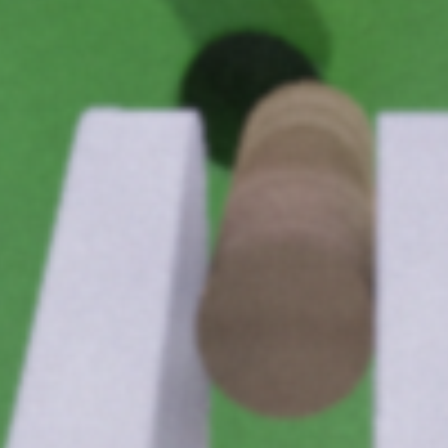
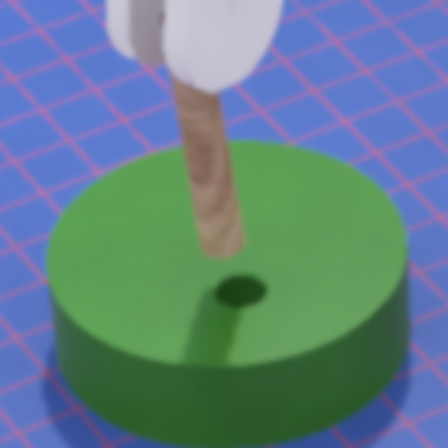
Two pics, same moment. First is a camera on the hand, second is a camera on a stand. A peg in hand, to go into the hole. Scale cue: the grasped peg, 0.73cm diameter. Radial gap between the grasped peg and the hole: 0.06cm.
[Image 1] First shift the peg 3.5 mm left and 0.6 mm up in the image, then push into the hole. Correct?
No. Swing the peg's tail end 5.8° down in the image, pivoting on its tip. Then make that move, and push it straight in.
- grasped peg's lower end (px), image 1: [308, 148]
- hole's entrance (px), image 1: [250, 104]
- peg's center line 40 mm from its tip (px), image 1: [290, 292]
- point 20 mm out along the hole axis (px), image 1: [234, 197]
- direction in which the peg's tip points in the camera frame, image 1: [0.00, -0.20, 0.98]
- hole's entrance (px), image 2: [240, 289]
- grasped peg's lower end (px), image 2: [222, 243]
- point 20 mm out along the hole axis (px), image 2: [232, 192]
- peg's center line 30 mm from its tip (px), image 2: [198, 104]
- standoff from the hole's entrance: 7.6 mm
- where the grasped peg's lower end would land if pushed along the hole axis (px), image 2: [225, 279]
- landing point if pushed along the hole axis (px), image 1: [311, 115]
